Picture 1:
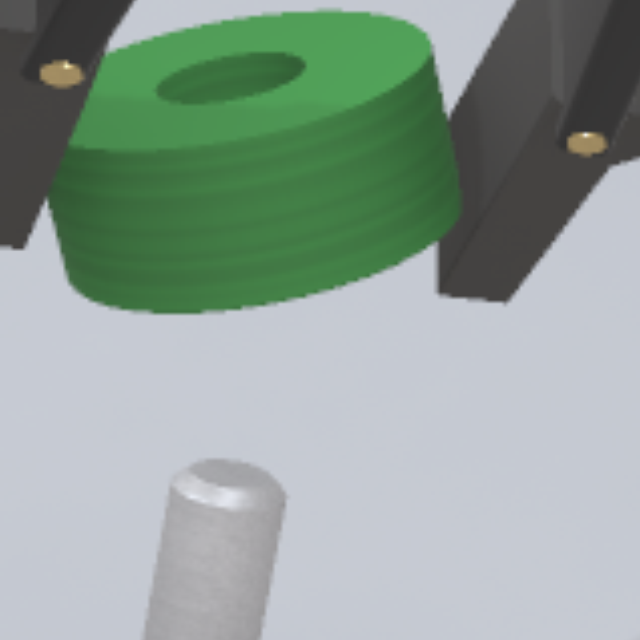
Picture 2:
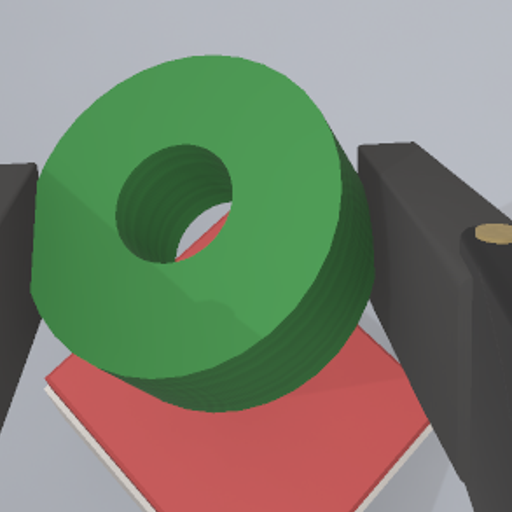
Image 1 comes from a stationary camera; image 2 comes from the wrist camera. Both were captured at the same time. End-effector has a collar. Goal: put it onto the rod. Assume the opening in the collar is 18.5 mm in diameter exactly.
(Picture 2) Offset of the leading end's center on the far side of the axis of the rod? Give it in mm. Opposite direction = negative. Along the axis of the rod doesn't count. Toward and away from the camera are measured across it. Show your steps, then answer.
Picture 2: leading end at [227, 254], rod at [233, 310]
Picture 1: leading end at [267, 236], rod at [231, 474]
Let g be the gap along the axis, d the offset away from picture 2's camera, and s the offset to the right in picture 2
s ≈ -1.2 mm
In picture 2 it looks 8.8 mm out along the axis: 0.32 g + 0.95 d + 0.01 s = 8.8
In picture 1 it looks 30.9 mm out along the axis: 0.94 g + 0.34 d + 0.04 s = 30.9
Solving: g = 33.7 mm, d = -2.1 mm
So: -2.1

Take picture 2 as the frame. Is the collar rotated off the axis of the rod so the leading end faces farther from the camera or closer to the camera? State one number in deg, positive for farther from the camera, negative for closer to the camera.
+1

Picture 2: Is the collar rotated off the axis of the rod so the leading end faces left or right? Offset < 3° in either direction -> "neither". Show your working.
Leading end at [227, 254]
20 mm back along its center line: [177, 206]
If it were straight, that would be at [227, 200]
The difference has a component of 50.2 px left
At about 6.9 px/mm, that's 50.2 / 6.9 = 7.3 mm
Its tail end leans asin(7.3 / 20) = 21° that way, so its leading end points right
So: right
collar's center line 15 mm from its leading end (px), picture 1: [242, 127]
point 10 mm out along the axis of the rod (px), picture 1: [244, 403]
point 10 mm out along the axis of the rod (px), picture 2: [233, 292]
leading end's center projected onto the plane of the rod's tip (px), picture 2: [226, 320]
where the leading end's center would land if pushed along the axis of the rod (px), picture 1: [223, 479]
